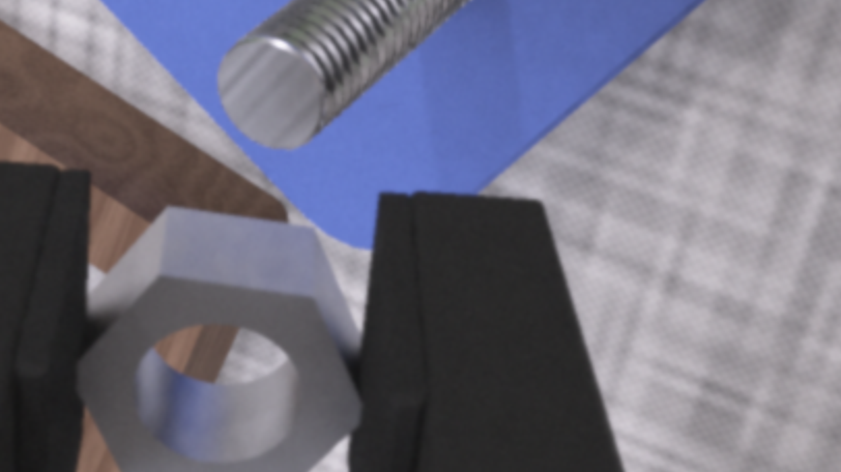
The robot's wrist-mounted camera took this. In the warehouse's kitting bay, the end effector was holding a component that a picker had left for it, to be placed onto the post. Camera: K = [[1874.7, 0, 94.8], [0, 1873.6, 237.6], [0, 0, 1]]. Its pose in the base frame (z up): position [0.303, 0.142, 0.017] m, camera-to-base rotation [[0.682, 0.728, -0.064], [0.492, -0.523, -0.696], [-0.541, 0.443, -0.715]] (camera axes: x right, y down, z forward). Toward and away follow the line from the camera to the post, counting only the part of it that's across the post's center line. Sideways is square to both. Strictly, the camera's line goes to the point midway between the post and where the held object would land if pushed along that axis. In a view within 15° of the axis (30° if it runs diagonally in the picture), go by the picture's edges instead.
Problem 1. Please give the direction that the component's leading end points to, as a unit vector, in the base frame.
[-0.36, -0.28, -0.89]

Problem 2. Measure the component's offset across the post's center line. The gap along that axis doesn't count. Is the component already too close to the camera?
Yes

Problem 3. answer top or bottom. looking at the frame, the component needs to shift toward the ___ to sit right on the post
top

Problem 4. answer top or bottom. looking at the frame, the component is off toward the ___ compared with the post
bottom

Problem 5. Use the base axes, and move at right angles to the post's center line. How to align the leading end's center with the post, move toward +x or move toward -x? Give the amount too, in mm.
10.1 mm -x

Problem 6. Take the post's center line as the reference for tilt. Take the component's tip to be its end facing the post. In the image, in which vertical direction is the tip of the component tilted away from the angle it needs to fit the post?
Up

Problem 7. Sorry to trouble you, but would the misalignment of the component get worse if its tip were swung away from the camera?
Yes

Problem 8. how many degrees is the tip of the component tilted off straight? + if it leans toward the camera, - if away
-18°

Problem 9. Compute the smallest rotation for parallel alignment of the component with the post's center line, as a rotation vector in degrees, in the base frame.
[17, -21, 0]

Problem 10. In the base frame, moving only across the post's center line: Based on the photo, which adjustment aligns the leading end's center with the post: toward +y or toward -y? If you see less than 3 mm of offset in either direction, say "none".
-y

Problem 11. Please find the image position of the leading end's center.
(223, 319)

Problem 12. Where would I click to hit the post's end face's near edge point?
(304, 61)

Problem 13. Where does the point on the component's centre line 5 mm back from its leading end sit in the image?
(219, 362)

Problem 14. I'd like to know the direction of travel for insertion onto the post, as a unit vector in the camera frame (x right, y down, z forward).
[0.54, -0.44, 0.71]

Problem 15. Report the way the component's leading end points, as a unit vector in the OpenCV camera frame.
[0.10, -0.51, 0.86]

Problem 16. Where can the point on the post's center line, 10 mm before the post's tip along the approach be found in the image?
(205, 147)

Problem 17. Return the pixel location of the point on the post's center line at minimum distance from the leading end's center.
(69, 258)

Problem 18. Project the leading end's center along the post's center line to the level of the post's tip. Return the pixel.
(407, 141)

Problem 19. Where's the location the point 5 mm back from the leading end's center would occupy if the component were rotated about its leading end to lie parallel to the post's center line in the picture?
(184, 356)

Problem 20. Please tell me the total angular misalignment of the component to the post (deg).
27
